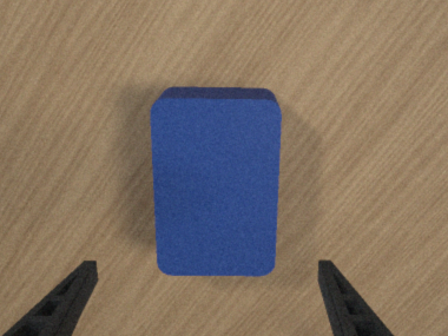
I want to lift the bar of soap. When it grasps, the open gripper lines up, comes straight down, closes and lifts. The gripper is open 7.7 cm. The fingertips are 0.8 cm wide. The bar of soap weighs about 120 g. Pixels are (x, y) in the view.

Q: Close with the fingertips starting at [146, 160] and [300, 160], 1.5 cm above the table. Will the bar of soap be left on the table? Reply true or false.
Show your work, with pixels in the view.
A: Way in: clear.
The fingers overlap it by 1.2 cm from their tips.
Width at the pads: 5.9 cm
Once gripped, the pads press on it head-on.
Weight: about 120 g
Center of mass: [217, 181], 1.2 cm horizontally from the middle of where it's gripped
The pads can hold that.
Answer: false
